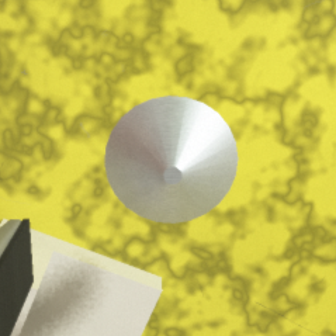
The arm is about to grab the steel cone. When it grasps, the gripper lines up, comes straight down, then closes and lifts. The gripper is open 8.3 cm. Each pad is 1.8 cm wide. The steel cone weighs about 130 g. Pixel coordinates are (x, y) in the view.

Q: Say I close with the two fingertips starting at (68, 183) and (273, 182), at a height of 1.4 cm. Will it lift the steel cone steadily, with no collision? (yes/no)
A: no
